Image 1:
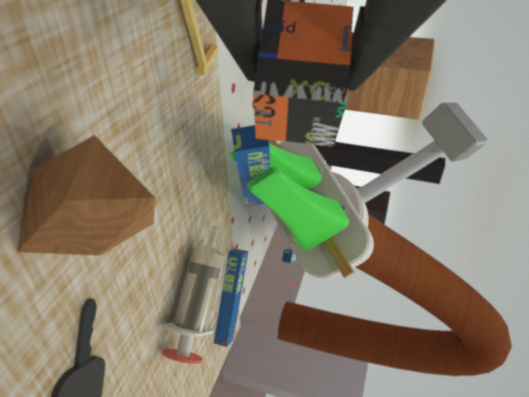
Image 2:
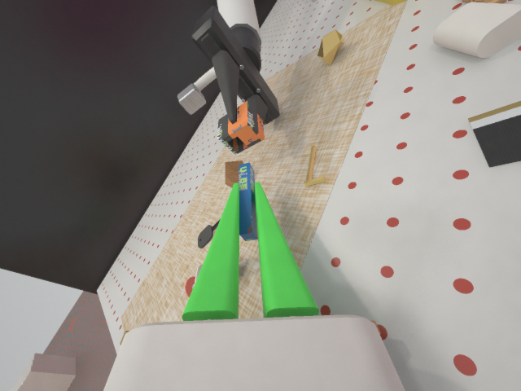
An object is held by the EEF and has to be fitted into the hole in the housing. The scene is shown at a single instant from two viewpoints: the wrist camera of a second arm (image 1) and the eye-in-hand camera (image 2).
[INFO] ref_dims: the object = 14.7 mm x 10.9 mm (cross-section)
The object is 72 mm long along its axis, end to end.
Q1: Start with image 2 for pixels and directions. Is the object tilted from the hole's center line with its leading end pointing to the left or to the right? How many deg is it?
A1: 0 degrees
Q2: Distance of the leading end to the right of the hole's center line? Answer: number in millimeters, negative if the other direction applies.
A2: 9
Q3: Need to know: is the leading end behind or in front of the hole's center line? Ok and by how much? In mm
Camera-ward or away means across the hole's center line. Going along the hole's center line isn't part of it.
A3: Behind, 14 mm
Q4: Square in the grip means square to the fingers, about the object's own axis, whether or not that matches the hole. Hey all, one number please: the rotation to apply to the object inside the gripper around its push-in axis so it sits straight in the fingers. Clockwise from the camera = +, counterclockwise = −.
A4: 18°
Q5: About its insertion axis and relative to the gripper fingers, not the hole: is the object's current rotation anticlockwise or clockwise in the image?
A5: anticlockwise
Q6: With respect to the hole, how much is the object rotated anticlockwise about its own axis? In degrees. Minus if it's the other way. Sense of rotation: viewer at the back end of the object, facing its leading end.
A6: -17
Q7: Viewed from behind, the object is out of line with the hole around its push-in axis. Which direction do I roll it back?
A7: Counterclockwise
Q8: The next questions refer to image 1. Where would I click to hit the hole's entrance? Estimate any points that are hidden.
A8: (292, 115)
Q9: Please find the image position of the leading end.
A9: (250, 137)
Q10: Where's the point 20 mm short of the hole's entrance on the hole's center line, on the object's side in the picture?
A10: (290, 140)
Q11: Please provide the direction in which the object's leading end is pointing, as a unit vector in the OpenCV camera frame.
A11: [-0.02, -0.34, -0.94]
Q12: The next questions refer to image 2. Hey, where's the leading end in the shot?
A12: (246, 168)
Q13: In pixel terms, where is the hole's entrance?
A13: (237, 144)
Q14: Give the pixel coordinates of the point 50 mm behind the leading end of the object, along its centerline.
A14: (248, 213)
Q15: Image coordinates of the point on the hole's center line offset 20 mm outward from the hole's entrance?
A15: (237, 159)
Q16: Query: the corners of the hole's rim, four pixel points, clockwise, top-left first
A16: (226, 142), (237, 136), (247, 146), (237, 152)
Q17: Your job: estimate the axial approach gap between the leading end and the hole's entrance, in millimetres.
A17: 18 mm
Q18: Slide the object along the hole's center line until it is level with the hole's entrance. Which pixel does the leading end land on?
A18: (246, 154)
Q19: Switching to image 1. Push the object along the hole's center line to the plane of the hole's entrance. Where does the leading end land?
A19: (247, 114)
